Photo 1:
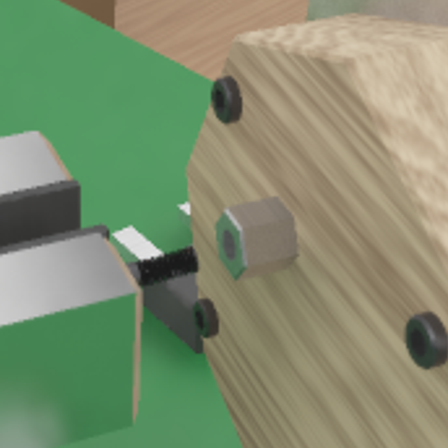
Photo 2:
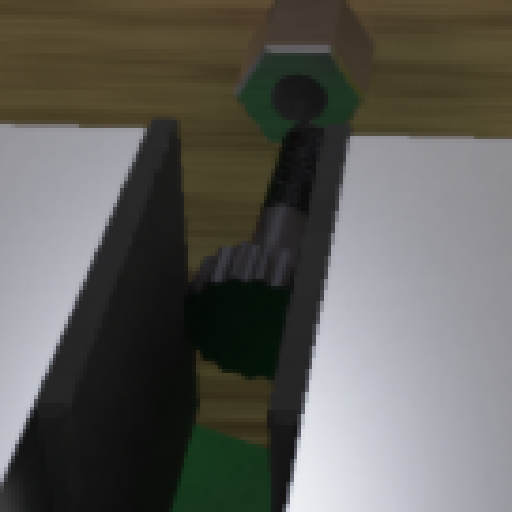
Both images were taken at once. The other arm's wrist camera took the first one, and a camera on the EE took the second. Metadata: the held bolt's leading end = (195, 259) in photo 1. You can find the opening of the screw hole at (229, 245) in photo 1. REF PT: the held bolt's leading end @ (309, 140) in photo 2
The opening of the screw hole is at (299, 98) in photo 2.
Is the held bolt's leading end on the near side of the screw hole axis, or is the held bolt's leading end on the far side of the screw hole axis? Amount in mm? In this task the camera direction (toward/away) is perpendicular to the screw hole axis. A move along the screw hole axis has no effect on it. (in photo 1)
1.4 mm to the near side
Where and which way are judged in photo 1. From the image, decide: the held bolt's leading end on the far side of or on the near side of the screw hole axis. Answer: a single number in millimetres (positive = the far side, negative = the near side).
-1.4
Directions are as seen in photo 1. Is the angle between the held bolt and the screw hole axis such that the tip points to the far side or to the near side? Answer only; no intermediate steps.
near side
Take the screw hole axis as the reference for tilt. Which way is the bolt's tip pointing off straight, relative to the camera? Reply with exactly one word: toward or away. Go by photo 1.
toward
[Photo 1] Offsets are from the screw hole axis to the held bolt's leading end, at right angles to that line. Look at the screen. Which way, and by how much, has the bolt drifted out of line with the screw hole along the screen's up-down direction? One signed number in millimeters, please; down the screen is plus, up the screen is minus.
+0.9 mm
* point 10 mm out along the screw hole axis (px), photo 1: (165, 259)
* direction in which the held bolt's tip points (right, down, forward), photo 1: [0.96, -0.27, 0.12]
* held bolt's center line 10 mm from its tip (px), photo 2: (280, 239)
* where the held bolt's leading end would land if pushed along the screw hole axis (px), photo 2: (319, 96)
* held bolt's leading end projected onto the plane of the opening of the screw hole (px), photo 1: (233, 250)
